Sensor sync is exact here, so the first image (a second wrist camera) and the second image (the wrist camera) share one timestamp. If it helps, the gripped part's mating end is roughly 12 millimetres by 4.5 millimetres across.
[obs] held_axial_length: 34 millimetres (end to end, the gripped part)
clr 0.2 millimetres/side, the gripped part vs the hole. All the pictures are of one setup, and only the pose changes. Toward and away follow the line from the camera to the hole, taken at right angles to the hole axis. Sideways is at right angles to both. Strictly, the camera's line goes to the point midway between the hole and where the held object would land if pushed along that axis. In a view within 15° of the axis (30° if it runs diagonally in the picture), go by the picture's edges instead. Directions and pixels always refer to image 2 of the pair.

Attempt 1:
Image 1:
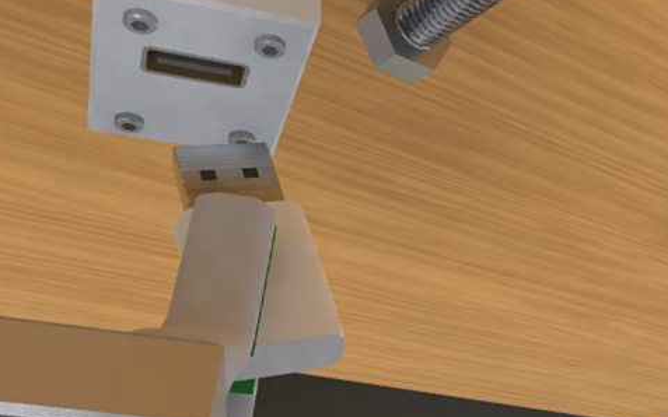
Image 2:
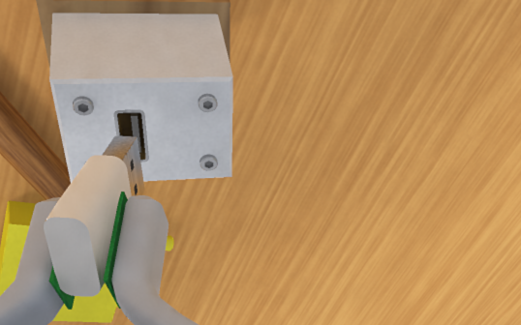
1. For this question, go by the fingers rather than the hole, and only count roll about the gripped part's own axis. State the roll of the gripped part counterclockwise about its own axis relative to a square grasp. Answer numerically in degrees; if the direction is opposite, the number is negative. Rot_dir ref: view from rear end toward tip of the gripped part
-4

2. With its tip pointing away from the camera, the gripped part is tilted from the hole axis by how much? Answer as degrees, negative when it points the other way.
11

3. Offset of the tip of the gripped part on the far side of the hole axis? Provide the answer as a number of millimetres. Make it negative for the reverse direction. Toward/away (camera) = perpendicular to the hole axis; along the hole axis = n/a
-3.3

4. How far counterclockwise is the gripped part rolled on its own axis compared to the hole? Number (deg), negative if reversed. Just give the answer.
4
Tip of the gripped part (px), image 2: (130, 163)
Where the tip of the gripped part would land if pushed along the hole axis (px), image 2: (127, 124)
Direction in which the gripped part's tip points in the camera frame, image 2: [0.03, -0.60, 0.80]

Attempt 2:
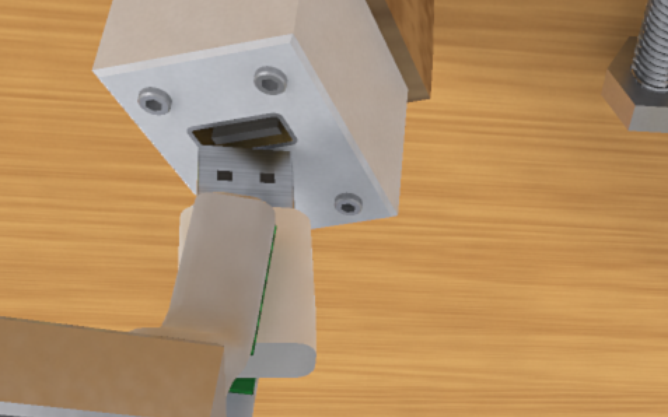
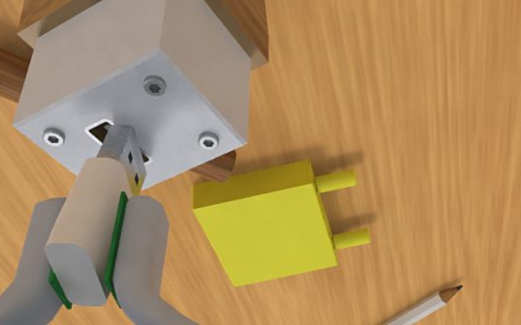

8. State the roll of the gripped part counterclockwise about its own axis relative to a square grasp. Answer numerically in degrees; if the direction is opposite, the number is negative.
-1

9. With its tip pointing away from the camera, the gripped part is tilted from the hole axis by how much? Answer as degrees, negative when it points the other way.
5

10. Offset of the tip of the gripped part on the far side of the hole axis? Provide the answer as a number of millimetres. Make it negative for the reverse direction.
-1.4

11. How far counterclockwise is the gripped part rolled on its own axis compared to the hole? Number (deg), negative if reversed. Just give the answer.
-28
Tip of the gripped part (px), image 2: (129, 149)
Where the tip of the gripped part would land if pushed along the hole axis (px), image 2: (130, 142)
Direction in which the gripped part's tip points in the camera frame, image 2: [0.05, -0.75, 0.66]

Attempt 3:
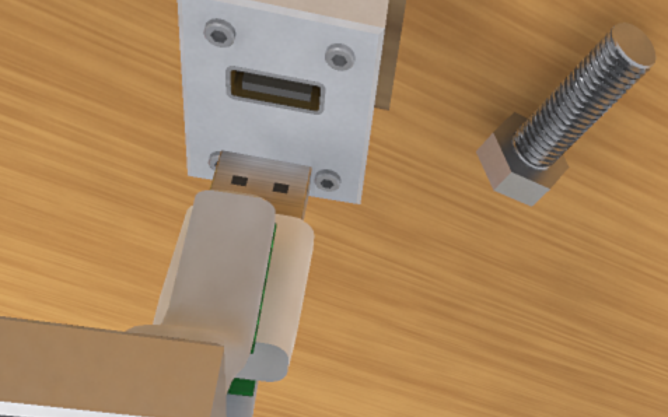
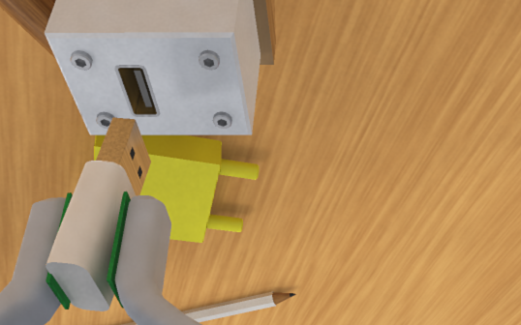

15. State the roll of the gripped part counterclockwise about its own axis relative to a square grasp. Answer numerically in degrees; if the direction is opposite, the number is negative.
0

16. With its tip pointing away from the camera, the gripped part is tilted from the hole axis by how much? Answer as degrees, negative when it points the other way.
-3

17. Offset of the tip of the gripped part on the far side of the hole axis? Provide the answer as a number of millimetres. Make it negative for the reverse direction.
-1.3

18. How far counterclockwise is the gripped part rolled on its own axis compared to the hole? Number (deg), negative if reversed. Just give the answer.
0
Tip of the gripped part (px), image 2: (132, 139)
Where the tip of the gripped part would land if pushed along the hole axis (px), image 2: (144, 88)
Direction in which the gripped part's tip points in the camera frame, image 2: [0.11, -0.85, 0.51]

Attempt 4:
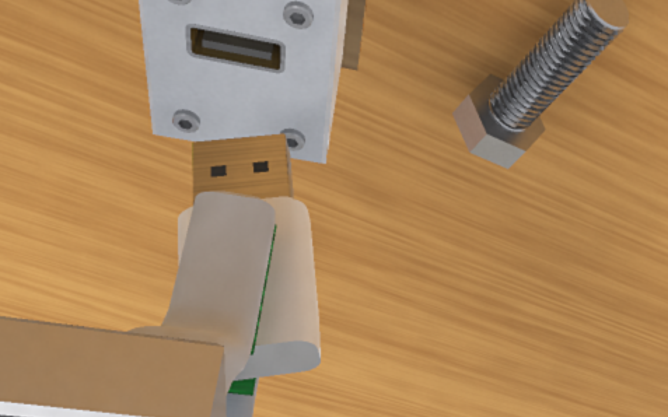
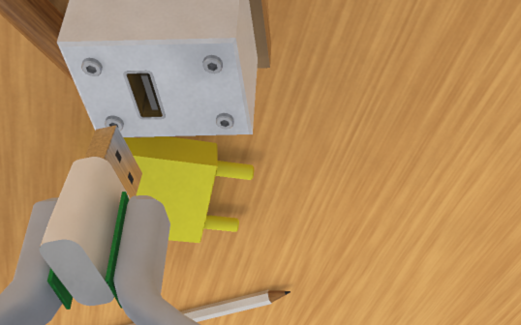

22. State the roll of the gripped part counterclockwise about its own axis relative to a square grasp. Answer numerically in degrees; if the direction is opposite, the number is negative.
11

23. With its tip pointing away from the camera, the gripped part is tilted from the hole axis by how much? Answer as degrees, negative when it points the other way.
10

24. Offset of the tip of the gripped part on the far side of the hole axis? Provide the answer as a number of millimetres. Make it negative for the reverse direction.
-3.0

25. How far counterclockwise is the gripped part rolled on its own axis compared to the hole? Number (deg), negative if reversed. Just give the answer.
11
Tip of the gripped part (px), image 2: (119, 151)
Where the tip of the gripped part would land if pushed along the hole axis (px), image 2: (133, 82)
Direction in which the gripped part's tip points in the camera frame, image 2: [-0.02, -0.73, 0.68]
